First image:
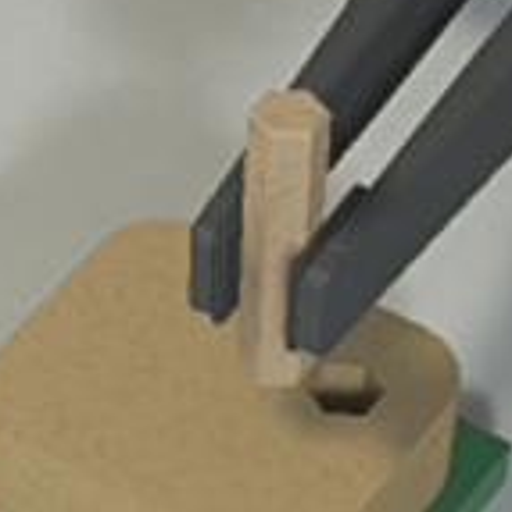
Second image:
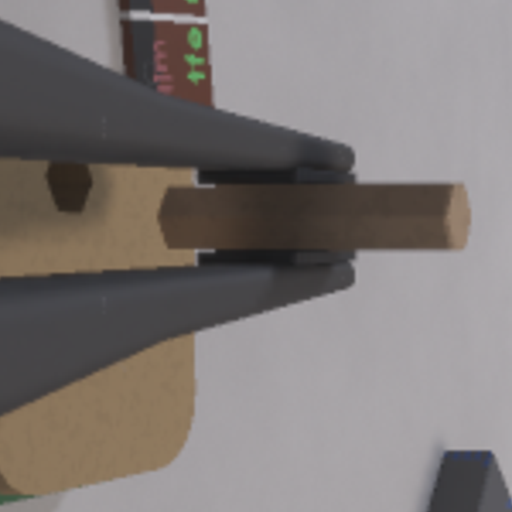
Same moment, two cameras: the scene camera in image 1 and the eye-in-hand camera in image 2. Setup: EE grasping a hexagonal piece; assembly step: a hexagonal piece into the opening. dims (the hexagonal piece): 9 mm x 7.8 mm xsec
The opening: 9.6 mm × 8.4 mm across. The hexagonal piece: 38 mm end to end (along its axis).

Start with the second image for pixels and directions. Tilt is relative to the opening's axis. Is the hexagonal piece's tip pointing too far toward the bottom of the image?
No
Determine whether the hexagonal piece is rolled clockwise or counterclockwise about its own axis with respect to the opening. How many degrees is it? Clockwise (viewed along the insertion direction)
3.1 degrees counterclockwise
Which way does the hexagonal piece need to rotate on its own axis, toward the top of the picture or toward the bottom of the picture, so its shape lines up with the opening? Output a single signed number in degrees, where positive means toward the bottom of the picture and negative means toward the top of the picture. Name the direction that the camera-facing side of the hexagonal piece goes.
-3.1
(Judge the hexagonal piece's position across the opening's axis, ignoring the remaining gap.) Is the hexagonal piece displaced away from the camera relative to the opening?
Yes
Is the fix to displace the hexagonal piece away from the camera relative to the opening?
No
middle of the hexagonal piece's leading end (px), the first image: [276, 364]
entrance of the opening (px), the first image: [344, 389]
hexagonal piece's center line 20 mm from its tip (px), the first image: [283, 234]
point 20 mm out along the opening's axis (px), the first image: [359, 266]
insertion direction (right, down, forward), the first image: [-0.05, 0.70, 0.71]
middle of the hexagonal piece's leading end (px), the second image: [174, 217]
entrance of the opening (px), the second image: [69, 178]
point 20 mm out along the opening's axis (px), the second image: [213, 168]
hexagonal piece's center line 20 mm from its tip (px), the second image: [318, 216]
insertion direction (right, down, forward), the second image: [-0.92, 0.05, 0.38]
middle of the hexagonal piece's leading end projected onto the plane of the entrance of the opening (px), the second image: [113, 220]
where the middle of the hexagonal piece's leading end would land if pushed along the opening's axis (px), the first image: [270, 419]
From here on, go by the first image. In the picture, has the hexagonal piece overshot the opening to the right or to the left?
It has overshot to the left.
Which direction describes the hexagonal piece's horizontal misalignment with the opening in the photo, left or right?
Left
